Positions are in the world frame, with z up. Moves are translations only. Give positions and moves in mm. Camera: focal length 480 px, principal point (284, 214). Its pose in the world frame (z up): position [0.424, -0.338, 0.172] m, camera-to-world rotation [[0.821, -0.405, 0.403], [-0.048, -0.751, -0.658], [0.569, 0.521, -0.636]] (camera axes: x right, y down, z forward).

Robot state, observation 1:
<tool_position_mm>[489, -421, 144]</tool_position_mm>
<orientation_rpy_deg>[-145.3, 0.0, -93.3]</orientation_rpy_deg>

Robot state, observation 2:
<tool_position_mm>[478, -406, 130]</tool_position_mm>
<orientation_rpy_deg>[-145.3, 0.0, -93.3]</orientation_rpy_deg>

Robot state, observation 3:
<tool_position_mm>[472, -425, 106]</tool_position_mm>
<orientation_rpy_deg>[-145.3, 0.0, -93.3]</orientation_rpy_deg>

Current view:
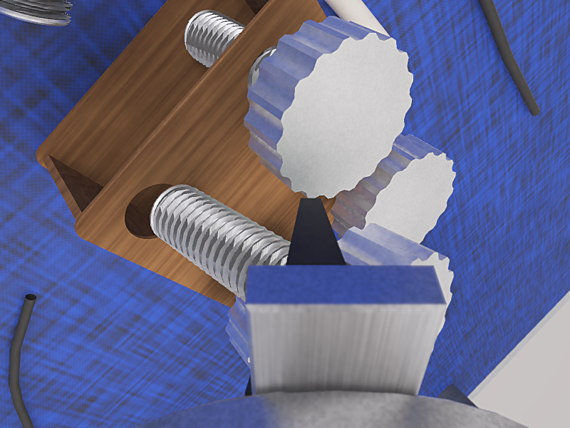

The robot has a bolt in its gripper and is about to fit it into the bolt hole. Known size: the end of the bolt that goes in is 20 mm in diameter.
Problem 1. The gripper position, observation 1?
[489, -421, 144]
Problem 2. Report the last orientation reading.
[-145.3, 0.0, -93.3]
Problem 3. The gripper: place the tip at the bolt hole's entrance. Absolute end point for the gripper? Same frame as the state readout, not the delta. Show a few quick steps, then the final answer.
Now at [472, -425, 106]
Move by [-5, 0, -3]
x: 472 - 5 = 467
y: -425 + 0 = -425
z: 106 - 3 = 103
Answer: [467, -425, 103]
